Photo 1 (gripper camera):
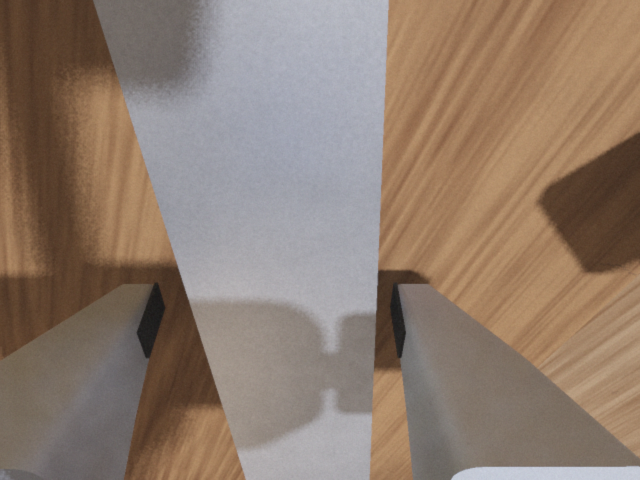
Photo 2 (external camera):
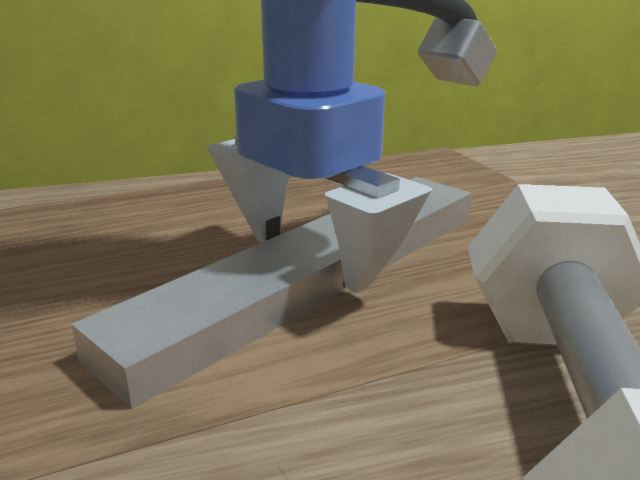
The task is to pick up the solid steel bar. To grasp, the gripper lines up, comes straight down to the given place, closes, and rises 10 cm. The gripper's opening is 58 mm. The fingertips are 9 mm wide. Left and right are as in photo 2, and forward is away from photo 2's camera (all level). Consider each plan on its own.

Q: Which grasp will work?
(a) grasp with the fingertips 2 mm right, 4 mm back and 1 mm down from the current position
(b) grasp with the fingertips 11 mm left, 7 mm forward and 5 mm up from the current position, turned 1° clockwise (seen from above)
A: (a)
